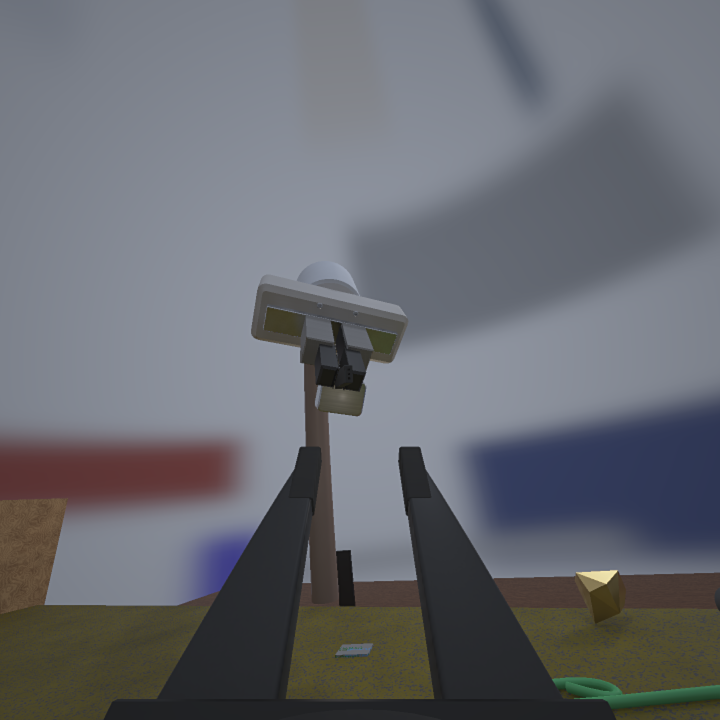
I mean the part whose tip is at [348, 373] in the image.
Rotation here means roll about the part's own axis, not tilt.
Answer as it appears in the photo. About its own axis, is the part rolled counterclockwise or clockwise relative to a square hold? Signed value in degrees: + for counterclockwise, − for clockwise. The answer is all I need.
+9

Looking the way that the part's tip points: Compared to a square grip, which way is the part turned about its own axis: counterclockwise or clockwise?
clockwise

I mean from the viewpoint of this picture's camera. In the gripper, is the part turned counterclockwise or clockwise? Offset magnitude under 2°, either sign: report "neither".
counterclockwise

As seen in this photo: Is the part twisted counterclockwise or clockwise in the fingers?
counterclockwise
